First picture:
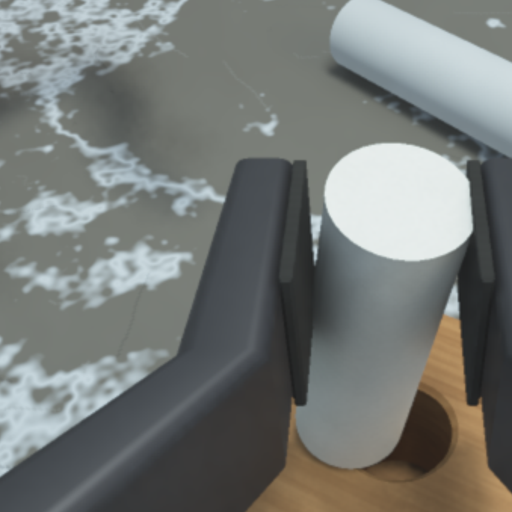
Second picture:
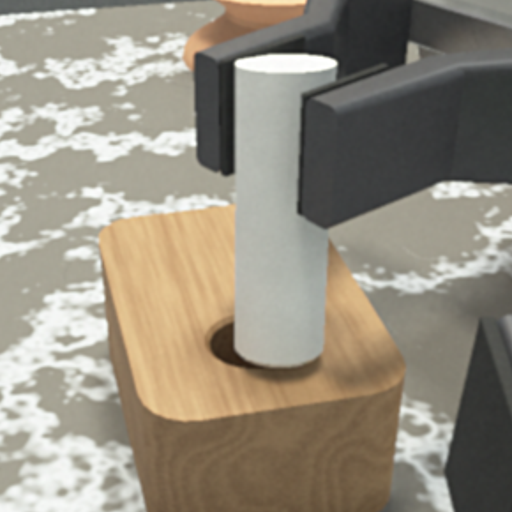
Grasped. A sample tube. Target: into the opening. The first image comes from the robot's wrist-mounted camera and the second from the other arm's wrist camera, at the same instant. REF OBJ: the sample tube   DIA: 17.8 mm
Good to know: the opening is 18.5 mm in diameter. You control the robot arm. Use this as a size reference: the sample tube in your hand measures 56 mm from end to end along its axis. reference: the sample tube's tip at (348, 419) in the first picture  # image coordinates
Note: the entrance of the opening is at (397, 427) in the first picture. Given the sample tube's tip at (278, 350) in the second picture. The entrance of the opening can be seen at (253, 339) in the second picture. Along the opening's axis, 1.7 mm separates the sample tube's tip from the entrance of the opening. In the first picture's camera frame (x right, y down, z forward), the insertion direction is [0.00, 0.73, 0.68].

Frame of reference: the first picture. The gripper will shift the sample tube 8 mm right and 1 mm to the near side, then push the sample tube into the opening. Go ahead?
Not yet. Swing the sample tube's back end 8 deg left and 8 deg to the far side, pivoting on its tip. Then make that move, and guide it straight in.
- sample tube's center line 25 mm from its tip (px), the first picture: (368, 340)
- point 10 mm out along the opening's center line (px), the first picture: (397, 391)
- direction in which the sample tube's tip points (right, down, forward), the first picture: [-0.14, 0.63, 0.76]
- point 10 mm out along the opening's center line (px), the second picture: (253, 299)
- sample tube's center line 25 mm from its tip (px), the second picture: (281, 231)
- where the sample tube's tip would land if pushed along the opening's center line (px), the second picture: (278, 357)
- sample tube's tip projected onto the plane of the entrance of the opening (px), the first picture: (349, 425)

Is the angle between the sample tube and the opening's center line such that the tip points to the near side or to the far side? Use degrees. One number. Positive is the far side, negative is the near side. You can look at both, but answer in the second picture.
-11

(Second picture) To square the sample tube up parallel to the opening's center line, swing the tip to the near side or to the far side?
far side

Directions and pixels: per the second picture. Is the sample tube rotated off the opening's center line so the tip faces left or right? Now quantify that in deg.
0 deg

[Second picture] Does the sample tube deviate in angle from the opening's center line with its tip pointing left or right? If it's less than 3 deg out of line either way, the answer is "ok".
ok
